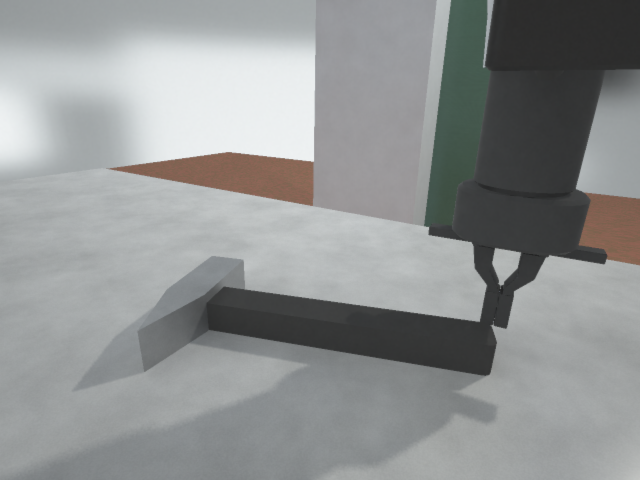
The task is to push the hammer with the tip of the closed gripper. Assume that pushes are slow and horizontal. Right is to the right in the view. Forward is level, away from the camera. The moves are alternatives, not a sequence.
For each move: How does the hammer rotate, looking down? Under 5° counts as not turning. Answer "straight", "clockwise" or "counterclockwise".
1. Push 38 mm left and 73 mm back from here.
clockwise
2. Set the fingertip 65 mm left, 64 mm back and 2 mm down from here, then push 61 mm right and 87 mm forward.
counterclockwise
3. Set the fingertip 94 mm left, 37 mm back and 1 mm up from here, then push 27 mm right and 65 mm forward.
counterclockwise
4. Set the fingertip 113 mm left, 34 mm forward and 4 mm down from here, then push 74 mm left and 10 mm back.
clockwise
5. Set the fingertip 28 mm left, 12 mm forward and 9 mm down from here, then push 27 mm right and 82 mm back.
clockwise
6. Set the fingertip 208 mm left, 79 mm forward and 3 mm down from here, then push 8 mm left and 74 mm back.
straight
